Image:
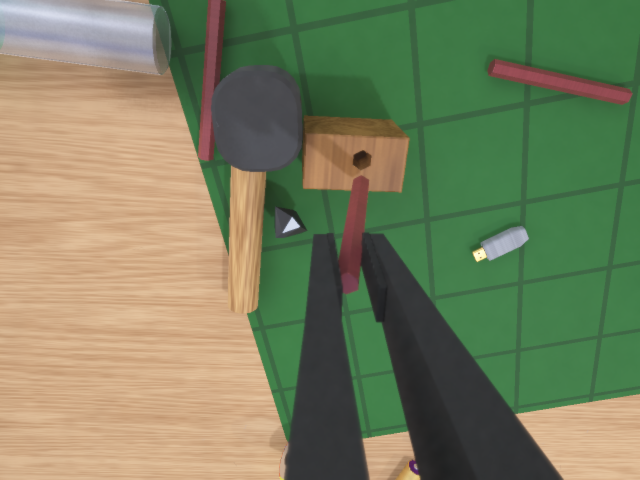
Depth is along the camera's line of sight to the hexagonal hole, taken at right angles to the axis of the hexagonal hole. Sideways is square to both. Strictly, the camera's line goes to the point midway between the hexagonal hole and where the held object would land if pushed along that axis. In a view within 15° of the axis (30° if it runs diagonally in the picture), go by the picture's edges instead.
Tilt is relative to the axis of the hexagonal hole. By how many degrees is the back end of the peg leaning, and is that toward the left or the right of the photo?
11°, toward the left.
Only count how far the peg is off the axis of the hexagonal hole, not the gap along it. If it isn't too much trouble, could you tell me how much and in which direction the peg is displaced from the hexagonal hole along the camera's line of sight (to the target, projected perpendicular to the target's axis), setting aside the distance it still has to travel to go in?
7.0 mm away from the camera
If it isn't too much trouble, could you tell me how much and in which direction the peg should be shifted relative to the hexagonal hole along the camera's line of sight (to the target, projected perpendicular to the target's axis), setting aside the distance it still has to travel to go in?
7.0 mm toward the camera
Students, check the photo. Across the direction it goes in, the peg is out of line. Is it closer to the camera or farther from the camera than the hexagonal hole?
Farther
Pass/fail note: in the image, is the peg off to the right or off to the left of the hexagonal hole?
Off to the left
